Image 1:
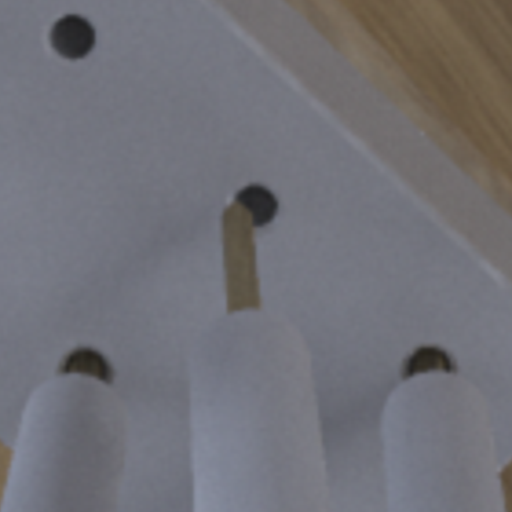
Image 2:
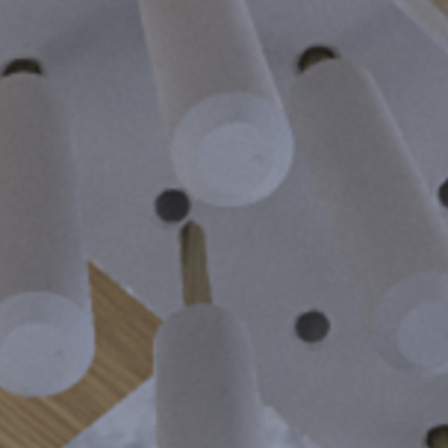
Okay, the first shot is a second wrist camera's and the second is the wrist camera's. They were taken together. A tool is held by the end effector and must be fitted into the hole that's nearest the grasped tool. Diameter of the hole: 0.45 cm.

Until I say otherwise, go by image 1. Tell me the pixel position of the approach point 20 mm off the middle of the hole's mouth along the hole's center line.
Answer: (251, 279)
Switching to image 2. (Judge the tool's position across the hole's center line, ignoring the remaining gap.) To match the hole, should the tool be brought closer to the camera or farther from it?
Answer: Closer
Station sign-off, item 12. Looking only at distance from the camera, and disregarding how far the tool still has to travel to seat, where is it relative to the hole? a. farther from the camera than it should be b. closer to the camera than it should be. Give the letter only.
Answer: a
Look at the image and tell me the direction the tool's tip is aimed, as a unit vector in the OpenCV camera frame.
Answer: [-0.02, -0.43, 0.90]
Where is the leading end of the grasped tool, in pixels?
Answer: (190, 220)
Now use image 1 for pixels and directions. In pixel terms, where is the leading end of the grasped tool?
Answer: (234, 202)
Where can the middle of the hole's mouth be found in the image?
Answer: (254, 208)
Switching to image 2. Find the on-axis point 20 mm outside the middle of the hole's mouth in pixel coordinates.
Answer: (187, 277)
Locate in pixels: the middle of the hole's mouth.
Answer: (173, 208)
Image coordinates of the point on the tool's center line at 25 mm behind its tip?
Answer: (197, 300)
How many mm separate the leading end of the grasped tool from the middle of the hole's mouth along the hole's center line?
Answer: 1.3 mm
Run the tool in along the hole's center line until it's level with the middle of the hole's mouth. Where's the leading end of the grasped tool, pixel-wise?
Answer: (189, 216)
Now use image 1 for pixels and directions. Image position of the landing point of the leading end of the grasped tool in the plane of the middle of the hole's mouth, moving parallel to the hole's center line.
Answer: (235, 197)
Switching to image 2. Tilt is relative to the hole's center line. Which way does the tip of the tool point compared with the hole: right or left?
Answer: Right
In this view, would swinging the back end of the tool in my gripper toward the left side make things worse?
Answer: Yes
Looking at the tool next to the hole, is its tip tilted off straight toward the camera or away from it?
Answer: Its tip is tilted off away from the camera.
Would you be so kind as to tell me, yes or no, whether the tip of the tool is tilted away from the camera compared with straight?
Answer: Yes
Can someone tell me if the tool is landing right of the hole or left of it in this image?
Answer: It's landing right of it.
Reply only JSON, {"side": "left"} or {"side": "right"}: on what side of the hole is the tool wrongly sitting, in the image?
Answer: {"side": "right"}
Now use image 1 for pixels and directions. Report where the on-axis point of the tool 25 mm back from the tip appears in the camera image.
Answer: (243, 303)
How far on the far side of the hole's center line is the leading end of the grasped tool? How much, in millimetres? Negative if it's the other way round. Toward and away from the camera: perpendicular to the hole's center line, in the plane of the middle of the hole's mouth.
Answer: -1.0
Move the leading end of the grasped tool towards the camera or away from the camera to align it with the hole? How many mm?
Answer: 1.0 mm away
